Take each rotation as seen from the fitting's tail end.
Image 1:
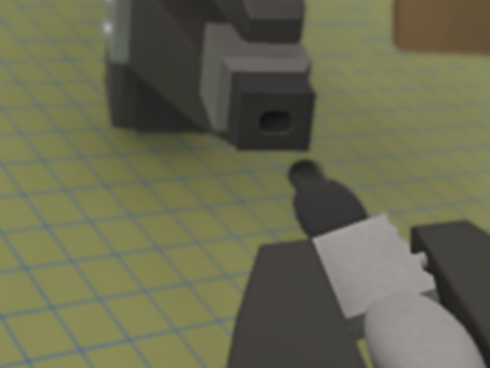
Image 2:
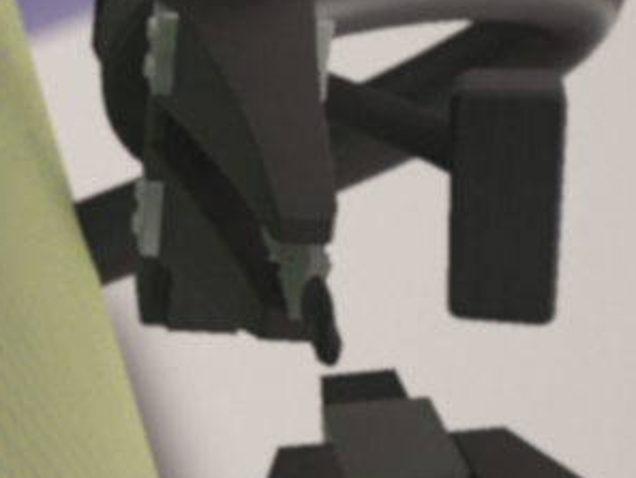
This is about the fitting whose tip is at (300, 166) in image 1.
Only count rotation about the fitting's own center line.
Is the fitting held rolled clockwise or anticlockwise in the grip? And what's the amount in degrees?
anticlockwise, 11 degrees
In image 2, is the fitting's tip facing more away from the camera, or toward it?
toward
